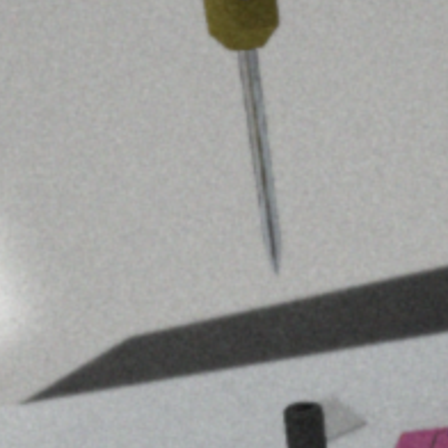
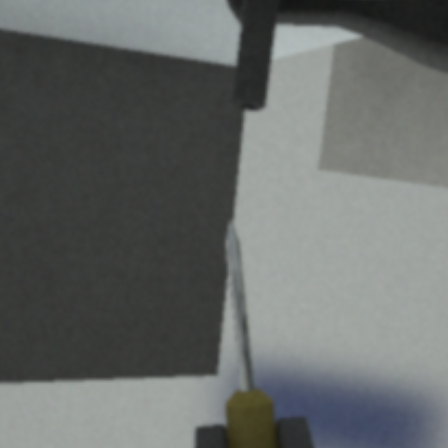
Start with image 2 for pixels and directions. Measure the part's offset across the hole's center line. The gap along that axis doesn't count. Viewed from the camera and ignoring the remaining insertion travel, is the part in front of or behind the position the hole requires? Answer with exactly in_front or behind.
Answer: behind

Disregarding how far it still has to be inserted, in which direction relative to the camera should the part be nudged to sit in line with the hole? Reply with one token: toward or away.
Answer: toward

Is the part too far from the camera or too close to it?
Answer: Too far from the camera, by 2 mm.

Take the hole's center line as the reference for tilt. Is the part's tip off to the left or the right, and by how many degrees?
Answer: The left, 13°

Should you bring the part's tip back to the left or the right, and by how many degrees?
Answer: The right, 13°
